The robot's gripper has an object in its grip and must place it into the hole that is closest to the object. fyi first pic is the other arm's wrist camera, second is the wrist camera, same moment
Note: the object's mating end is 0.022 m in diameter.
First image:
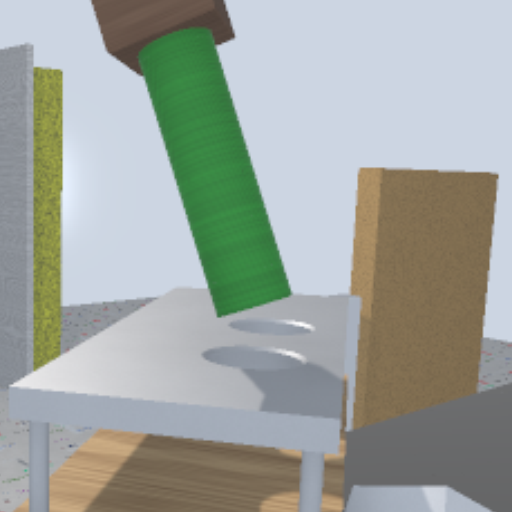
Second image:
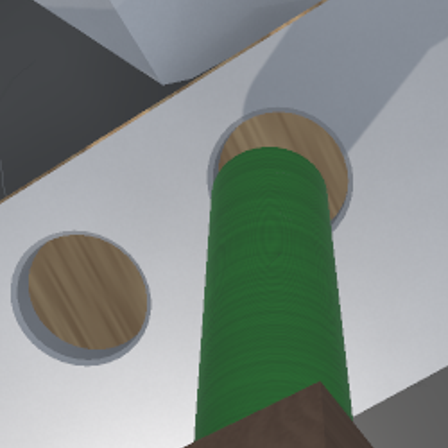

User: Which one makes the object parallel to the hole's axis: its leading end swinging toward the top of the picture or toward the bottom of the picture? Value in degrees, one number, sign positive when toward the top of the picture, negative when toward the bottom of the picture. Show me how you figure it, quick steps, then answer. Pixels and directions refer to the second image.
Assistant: Leading end at [269, 199]
50 mm back along its center line: [273, 367]
If it were straight, that would be at [231, 261]
The difference has a component of 112.9 px toward the bottom of the picture
At about 6.56 px/mm, that's 112.9 / 6.56 = 17.2 mm
Its tail end leans asin(17.2 / 50) = 20° that way, so its leading end points toward the top of the picture
Answer: -20

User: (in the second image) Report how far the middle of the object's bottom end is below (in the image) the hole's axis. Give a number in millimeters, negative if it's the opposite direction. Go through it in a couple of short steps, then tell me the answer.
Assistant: Leading end at [269, 199], hole at [280, 181]
Gap along the axis ≈ 14.5 mm
Pushed straight in, it lands at [277, 186]
Its miss has a component of 4.8 px toward the bottom of the picture
Scale that way ≈ 4.89 px/mm
Offset = 4.8 / 4.89 = 1.0 mm
Answer: 1.0
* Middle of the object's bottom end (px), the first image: [254, 306]
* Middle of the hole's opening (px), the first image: [253, 357]
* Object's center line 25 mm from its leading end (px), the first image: [228, 222]
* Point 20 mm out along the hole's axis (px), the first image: [257, 287]
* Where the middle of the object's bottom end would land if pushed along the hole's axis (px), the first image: [252, 356]
